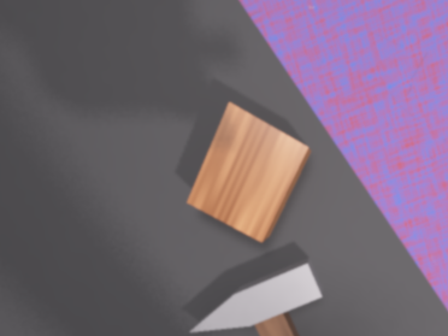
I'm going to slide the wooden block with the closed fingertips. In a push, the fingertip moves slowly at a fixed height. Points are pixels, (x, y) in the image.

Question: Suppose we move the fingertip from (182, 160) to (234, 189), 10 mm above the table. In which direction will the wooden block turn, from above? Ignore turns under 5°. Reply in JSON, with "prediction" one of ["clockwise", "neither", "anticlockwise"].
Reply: {"prediction": "anticlockwise"}
